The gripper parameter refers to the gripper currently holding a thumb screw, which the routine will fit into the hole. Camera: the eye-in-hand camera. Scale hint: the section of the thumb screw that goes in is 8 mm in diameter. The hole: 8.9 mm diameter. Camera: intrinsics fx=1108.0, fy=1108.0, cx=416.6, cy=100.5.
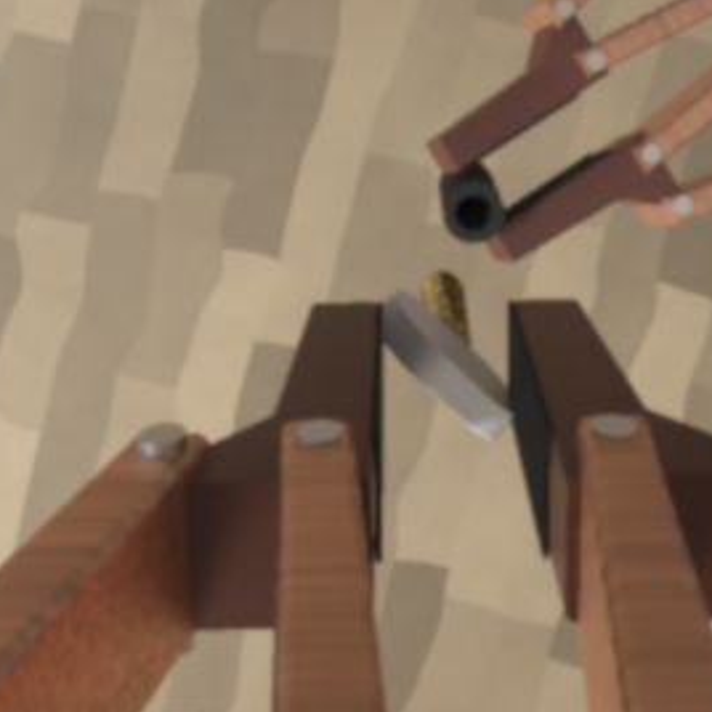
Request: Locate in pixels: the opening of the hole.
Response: (473, 213)

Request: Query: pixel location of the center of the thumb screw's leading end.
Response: (441, 292)

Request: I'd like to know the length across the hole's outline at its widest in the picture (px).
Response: 38

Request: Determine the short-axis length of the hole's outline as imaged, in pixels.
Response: 37

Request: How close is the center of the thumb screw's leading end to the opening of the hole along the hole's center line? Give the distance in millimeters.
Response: Can't tell exactly from nearly end-on: roughly 63 to 90 mm. A side view would help.

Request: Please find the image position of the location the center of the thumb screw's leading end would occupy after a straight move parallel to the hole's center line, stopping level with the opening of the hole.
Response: (432, 205)

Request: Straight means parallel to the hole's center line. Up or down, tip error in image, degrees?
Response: Down 3°

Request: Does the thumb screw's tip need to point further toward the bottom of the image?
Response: No

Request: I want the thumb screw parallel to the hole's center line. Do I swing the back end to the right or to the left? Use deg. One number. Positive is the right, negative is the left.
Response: 1

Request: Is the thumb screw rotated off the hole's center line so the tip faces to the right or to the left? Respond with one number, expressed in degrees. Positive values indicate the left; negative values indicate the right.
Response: -1

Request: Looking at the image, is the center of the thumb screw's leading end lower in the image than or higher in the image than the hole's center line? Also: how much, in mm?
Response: 2 mm higher

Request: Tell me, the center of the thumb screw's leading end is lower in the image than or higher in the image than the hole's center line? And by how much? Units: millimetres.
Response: 2 mm higher

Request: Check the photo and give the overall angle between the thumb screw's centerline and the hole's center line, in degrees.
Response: 3
